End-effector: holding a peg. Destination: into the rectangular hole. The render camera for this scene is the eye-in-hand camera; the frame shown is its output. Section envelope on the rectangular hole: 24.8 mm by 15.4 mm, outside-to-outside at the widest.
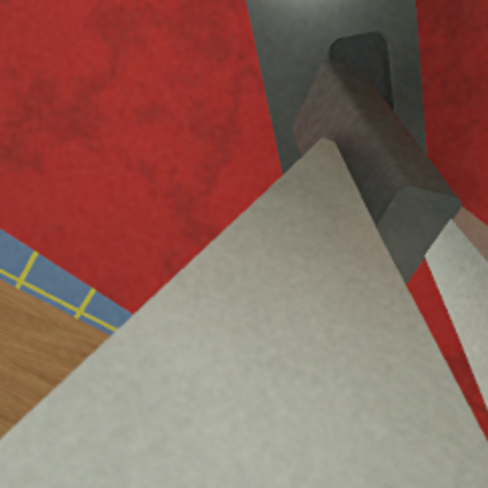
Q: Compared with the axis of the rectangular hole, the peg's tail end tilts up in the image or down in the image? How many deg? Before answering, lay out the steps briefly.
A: Tip at (327, 103)
50 mm back along its center line: (394, 230)
If it were straight, that would be at (340, 189)
The difference has a component of 44.0 px down in the image
At about 5.23 px/mm, that's 44.0 / 5.23 = 8.4 mm
Its tail end leans asin(8.4 / 50) = 10° that way, so its tip points up in the image
=> 10 degrees down

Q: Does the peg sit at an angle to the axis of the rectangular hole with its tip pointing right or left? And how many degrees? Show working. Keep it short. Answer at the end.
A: Tip at (327, 103)
50 mm back along its center line: (394, 230)
If it were straight, that would be at (340, 189)
The difference has a component of 59.9 px right
At about 5.97 px/mm, that's 59.9 / 5.97 = 10.0 mm
Its tail end leans asin(10.0 / 50) = 12° that way, so its tip points left
=> 12 degrees left

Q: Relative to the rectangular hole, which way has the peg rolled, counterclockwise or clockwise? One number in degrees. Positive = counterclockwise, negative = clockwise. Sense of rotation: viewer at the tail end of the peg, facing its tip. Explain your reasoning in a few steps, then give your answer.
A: Across its tip, its midline runs from (310, 138) to (346, 64)
Matched to the rectangular hole, that would run from (332, 138) to (322, 63)
So it's rolled about 32° clockwise
=> -32

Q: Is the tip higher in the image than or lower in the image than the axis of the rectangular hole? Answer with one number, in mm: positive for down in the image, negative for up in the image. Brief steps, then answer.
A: Tip at (327, 103), rectangular hole at (363, 82)
Gap along the axis ≈ 15.0 mm
Pushed straight in, it lands at (325, 88)
Its miss has a component of 6.2 px down in the image
Scale that way ≈ 3.5 px/mm
Offset = 6.2 / 3.5 = 1.8 mm
=> 1.8

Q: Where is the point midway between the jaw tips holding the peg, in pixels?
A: (366, 165)

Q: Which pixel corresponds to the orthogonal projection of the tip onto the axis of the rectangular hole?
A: (369, 96)
